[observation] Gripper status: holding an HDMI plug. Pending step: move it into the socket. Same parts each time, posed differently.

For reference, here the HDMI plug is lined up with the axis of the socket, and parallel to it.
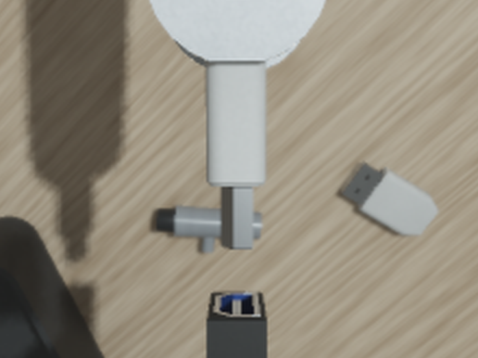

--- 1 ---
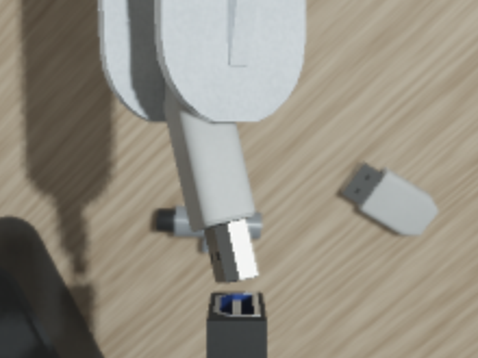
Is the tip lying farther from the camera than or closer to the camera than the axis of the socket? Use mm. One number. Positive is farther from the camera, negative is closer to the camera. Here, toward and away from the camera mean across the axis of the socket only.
6.1

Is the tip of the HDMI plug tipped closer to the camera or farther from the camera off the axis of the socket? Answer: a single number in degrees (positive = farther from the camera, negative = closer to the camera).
-8.8

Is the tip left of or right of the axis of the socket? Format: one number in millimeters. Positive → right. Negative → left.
-0.3
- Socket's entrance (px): (236, 303)
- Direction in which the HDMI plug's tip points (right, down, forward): [0.22, 0.98, 0.01]

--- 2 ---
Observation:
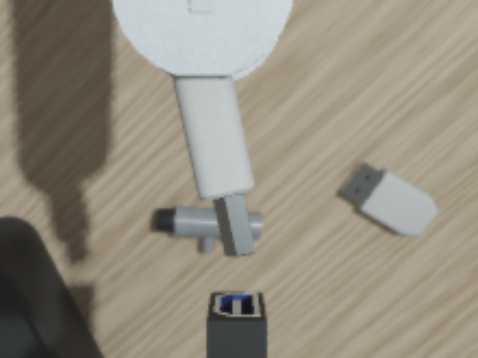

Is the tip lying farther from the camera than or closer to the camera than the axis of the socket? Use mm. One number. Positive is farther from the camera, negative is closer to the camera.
2.0

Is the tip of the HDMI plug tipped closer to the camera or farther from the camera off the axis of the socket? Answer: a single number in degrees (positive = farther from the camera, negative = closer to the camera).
0.8

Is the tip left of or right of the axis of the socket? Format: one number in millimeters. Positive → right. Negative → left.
0.5
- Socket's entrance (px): (236, 303)
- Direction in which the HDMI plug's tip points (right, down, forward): [0.21, 0.96, 0.17]

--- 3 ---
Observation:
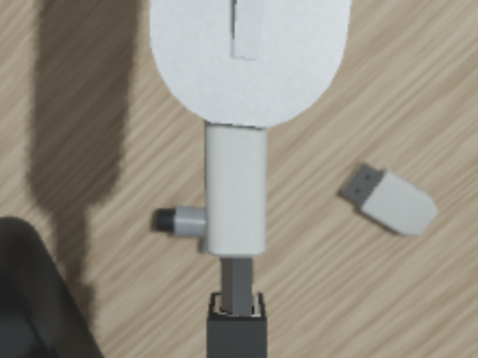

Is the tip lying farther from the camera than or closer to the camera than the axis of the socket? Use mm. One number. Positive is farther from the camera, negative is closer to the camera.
-2.5

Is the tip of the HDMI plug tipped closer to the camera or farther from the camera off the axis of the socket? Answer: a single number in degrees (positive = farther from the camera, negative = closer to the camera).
7.8

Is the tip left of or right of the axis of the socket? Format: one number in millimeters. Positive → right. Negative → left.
0.1
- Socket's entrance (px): (236, 303)
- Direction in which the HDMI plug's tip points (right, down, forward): [0.01, 0.95, 0.30]

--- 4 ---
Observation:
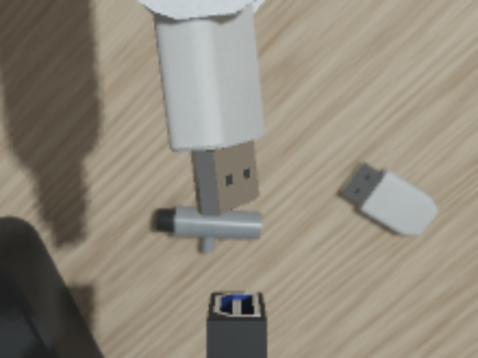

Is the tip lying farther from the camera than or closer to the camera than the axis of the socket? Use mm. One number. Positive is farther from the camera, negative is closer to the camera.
-3.8

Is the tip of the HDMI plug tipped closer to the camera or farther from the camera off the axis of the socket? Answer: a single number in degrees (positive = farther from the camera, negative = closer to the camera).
2.5

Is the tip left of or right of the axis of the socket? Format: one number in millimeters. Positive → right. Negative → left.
-1.4
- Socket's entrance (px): (236, 303)
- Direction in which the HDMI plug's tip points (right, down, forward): [0.11, 0.97, 0.21]

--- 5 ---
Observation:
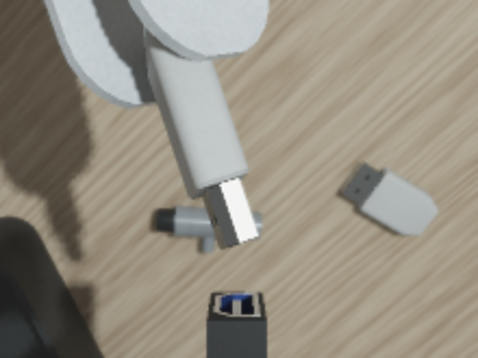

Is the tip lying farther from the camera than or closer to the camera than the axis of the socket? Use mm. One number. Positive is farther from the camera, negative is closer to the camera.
0.0

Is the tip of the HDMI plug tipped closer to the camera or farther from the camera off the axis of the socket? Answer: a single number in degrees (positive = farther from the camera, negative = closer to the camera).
-8.8

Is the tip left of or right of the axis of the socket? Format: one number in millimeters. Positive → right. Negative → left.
0.1
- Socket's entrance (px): (236, 303)
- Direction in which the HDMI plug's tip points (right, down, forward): [0.32, 0.95, 0.01]

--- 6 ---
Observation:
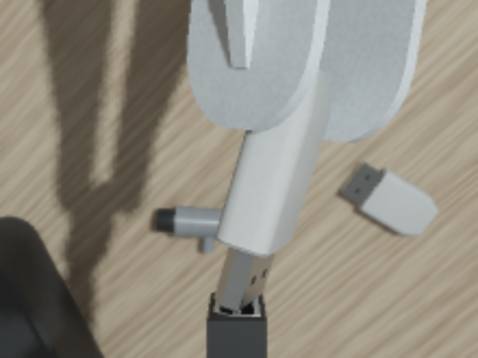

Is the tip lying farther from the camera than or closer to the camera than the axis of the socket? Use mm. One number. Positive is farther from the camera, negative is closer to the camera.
0.0

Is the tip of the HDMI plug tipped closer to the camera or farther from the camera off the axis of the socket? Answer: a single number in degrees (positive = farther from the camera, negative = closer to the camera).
4.0

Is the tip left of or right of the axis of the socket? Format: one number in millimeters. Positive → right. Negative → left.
0.0
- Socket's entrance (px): (236, 303)
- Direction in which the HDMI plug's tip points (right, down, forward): [-0.28, 0.93, 0.23]

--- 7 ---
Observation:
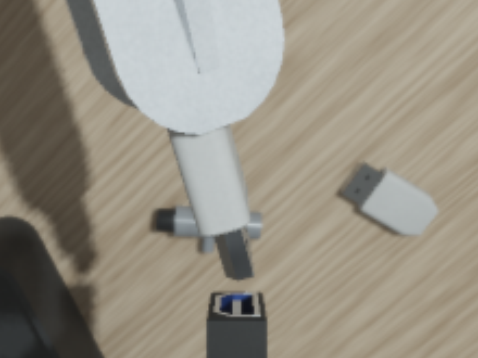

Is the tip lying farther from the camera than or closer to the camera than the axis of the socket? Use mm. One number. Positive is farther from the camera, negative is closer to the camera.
11.2

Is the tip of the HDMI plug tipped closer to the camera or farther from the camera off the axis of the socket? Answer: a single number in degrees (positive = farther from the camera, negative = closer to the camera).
15.8

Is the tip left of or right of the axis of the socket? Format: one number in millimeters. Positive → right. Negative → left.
0.4
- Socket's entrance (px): (236, 303)
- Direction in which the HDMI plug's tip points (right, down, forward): [0.26, 0.87, 0.41]
